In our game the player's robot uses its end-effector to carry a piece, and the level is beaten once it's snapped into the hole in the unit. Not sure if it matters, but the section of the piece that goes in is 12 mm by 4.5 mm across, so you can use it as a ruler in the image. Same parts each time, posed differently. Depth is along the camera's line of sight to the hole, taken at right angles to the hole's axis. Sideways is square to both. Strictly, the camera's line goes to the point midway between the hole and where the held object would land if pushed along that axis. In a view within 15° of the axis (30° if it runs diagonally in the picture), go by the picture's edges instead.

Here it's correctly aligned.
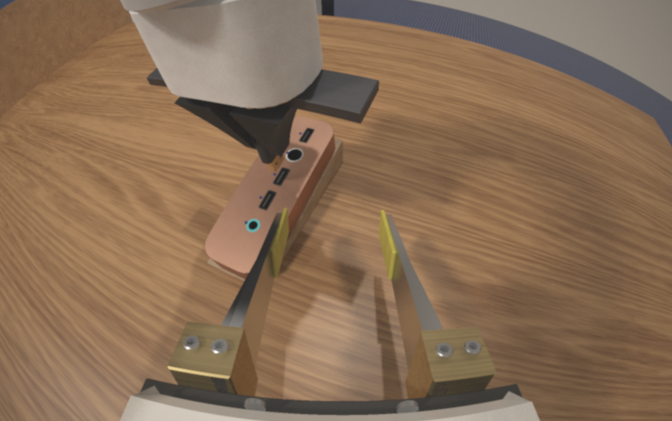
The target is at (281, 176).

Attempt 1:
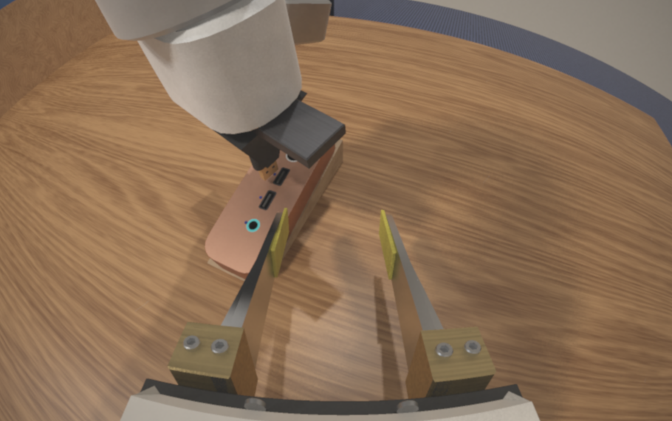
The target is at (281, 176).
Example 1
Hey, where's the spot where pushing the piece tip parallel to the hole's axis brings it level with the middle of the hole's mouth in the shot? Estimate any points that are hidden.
(271, 177)

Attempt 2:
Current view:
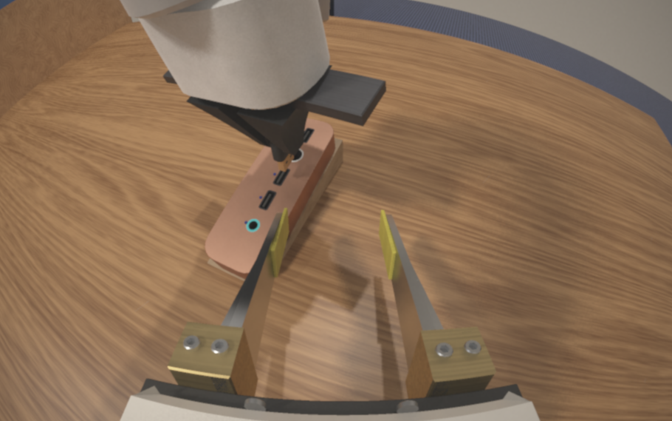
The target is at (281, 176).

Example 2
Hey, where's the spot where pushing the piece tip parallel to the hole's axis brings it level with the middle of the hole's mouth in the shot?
(290, 174)

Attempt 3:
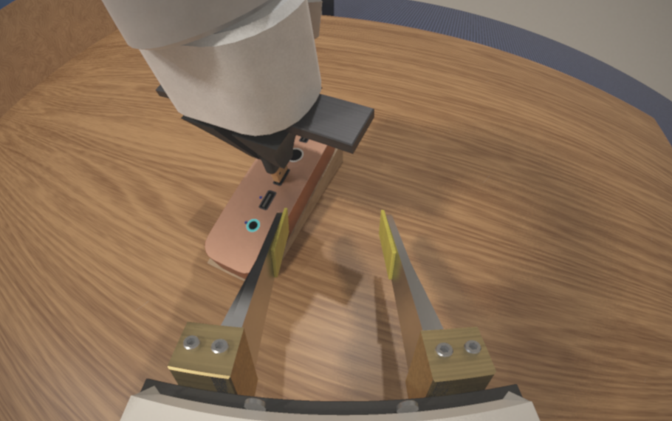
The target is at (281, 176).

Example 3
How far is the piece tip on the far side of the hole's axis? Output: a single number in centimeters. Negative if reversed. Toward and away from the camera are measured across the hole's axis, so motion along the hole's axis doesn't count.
0.00

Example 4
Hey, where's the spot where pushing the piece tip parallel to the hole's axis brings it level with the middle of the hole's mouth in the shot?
(281, 176)

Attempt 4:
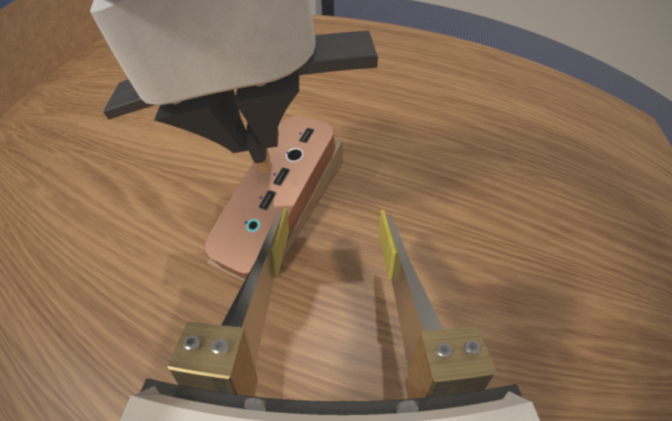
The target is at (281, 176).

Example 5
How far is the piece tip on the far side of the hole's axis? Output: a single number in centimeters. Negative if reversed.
-0.64

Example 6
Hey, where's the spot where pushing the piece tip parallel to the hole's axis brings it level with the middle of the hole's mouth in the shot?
(275, 187)

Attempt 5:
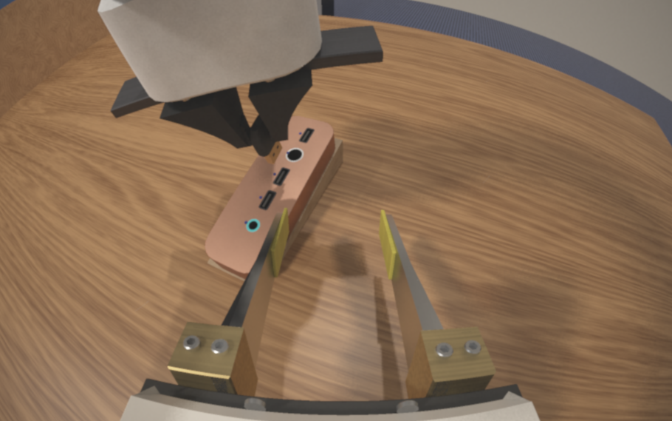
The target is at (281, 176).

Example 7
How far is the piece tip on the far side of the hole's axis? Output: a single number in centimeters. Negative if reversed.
-0.22

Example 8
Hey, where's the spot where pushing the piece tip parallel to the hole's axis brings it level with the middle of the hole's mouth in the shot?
(283, 178)

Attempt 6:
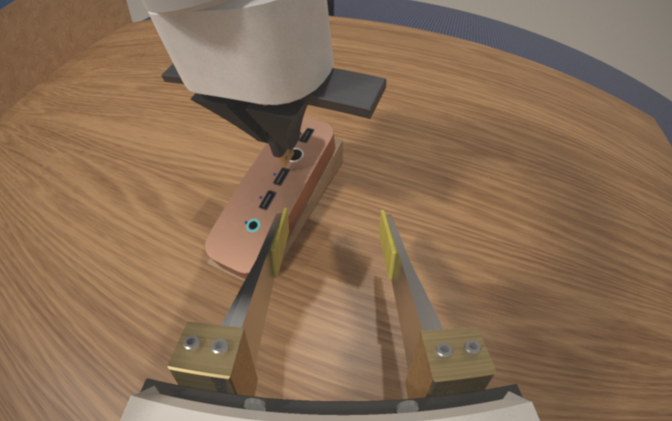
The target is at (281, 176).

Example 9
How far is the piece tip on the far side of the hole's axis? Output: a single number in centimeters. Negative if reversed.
0.59

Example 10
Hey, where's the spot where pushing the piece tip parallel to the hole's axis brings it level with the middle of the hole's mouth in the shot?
(289, 166)

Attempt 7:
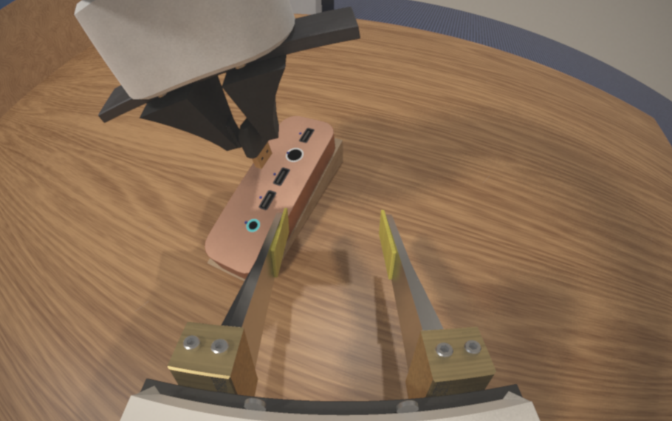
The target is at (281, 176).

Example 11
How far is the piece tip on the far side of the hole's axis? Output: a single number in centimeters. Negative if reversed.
-0.70

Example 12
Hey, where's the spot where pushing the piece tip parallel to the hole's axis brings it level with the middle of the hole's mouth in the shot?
(275, 188)
